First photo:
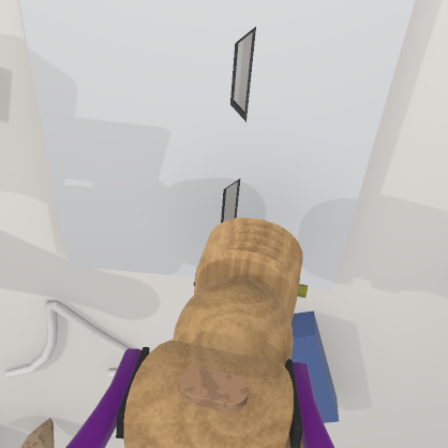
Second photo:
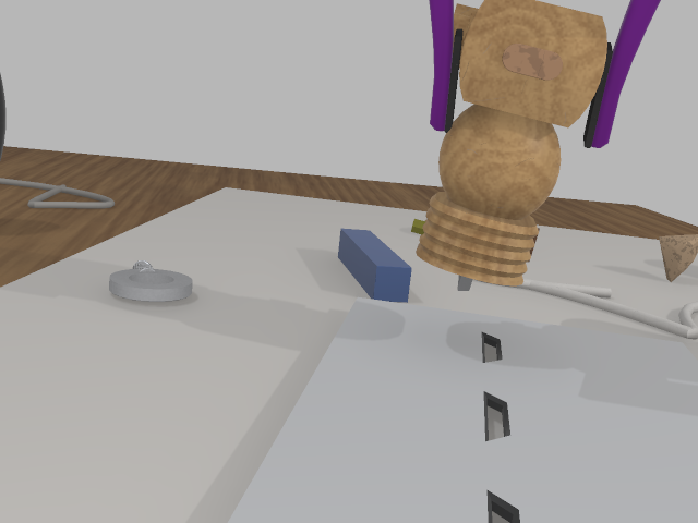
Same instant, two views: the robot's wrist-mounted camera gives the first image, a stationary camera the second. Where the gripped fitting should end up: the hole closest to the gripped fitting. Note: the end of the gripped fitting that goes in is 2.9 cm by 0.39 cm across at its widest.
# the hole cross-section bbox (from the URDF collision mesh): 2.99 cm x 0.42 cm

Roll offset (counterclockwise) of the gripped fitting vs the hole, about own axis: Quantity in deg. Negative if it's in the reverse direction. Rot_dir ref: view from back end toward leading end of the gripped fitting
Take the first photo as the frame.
0

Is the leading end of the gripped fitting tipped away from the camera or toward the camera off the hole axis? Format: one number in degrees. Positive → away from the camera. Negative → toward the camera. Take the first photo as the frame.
1

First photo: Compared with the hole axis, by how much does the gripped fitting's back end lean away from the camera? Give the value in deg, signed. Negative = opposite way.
-1

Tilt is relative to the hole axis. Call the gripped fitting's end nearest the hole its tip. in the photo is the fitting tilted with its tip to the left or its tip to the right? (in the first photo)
right

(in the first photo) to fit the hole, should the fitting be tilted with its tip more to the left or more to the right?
left

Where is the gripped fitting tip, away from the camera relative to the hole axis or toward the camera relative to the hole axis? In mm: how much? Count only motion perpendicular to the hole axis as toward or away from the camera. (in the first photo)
Away, 2 mm

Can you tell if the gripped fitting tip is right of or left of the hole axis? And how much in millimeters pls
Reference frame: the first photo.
Right, 12 mm

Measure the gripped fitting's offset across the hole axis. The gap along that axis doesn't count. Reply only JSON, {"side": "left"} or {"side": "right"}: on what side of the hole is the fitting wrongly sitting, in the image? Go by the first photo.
{"side": "right"}
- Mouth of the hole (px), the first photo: (229, 211)
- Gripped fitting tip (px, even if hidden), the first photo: (255, 253)
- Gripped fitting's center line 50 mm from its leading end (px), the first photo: (226, 367)
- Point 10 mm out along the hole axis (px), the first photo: (227, 228)
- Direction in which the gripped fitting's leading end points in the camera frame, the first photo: [0.16, -0.58, 0.80]
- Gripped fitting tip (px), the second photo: (463, 282)
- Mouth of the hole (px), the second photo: (491, 347)
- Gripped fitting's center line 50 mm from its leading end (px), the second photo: (507, 131)
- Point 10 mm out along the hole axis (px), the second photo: (496, 318)
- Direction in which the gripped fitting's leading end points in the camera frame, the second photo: [-0.24, 0.94, 0.24]
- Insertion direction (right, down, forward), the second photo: [-0.11, 0.97, 0.21]
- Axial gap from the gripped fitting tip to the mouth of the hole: 20 mm
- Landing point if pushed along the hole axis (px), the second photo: (455, 340)
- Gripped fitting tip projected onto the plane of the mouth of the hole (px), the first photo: (257, 218)

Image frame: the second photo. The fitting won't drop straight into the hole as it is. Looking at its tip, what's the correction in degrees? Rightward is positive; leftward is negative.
+8°
